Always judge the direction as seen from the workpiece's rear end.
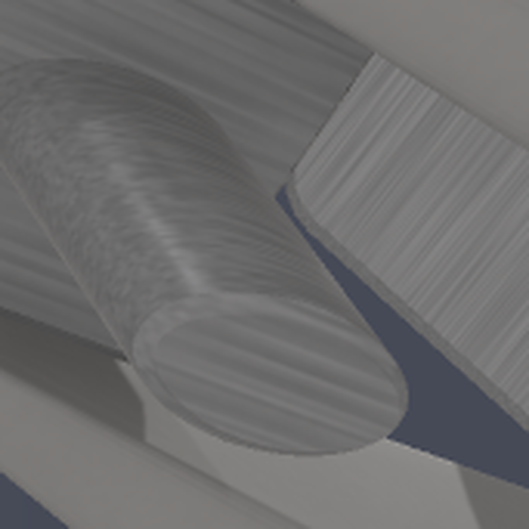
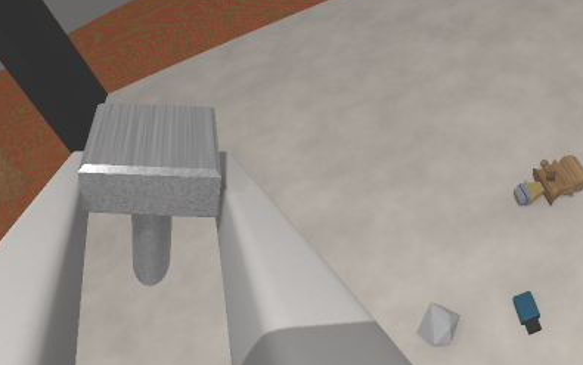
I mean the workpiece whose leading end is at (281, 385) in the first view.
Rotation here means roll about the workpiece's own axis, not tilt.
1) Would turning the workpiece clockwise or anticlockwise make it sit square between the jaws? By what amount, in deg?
anticlockwise, 4 degrees

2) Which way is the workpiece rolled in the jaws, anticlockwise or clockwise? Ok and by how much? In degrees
clockwise, 4 degrees
